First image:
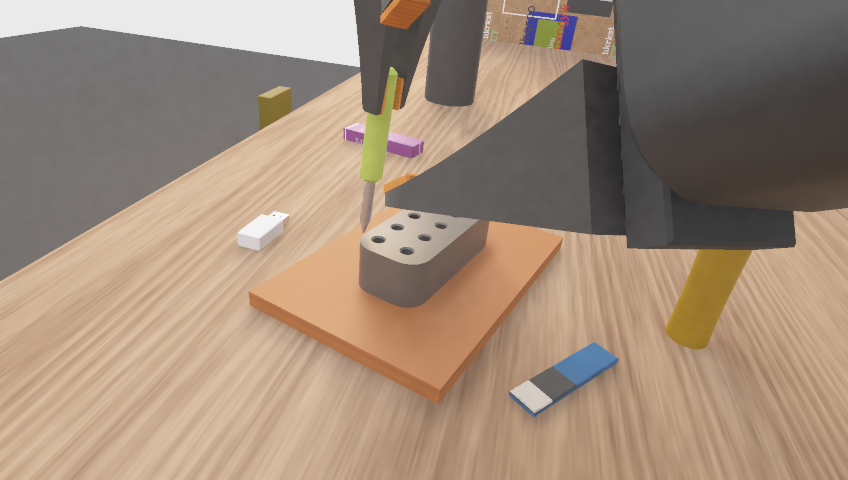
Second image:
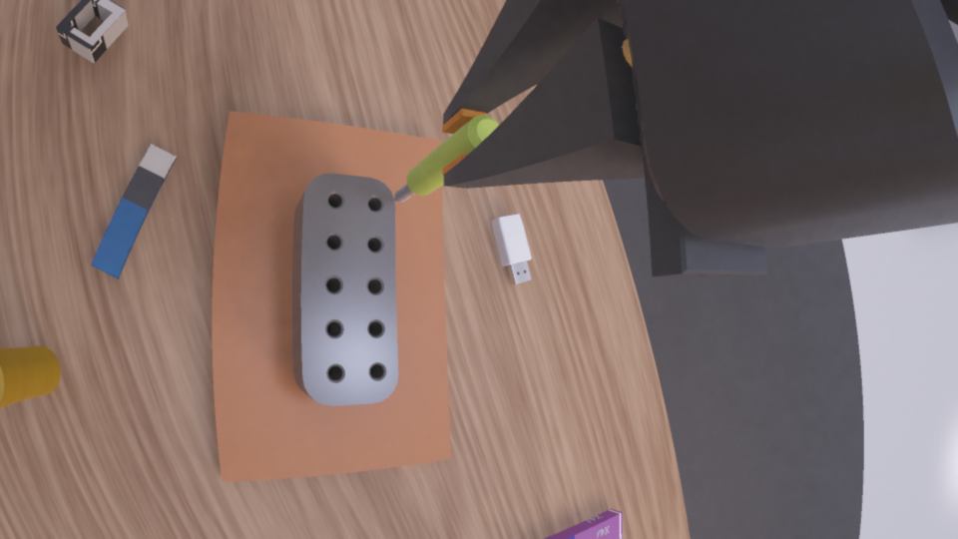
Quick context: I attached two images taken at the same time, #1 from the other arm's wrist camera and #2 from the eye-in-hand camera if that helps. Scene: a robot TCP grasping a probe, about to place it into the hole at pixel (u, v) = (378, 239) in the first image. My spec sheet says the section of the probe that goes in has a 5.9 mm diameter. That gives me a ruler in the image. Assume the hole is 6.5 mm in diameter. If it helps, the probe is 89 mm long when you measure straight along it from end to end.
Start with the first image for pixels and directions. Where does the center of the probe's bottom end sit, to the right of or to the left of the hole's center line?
left
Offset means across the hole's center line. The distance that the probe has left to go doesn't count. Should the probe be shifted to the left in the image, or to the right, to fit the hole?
It should be shifted to the right.
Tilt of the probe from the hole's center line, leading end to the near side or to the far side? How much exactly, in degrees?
1 degree to the near side
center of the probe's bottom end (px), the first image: (363,233)
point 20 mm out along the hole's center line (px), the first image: (380,206)
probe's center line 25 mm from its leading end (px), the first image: (368,191)
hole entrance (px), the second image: (375,203)
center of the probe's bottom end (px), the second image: (395,200)
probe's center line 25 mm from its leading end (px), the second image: (413,186)
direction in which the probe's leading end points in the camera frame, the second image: [-0.46, 0.09, 0.88]
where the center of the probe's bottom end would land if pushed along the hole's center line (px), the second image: (393,201)
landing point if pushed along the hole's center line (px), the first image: (363,235)
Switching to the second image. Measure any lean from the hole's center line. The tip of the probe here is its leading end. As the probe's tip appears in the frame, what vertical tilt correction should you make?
Tip tilted down
